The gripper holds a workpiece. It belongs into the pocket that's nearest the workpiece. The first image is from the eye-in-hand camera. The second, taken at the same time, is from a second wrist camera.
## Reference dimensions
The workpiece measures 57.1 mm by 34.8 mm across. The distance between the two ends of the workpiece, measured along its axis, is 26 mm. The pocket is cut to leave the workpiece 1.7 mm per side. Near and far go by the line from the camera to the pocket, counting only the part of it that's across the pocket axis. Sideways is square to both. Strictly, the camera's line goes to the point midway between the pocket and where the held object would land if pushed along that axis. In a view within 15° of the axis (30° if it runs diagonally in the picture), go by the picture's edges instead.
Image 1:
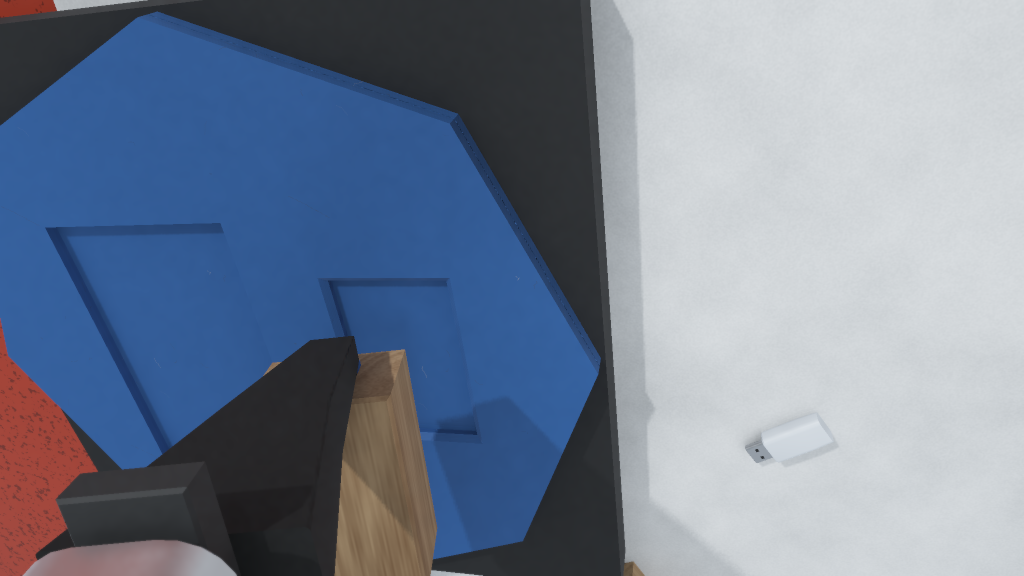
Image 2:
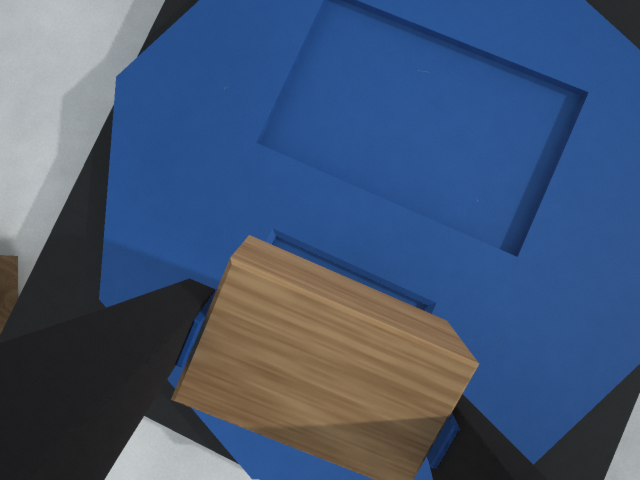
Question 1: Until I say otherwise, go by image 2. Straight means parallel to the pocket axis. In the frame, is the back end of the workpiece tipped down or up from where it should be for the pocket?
down
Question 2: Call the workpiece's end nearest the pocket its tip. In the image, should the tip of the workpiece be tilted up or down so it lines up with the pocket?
down
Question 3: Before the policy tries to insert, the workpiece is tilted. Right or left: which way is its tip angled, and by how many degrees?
Left, 3 degrees
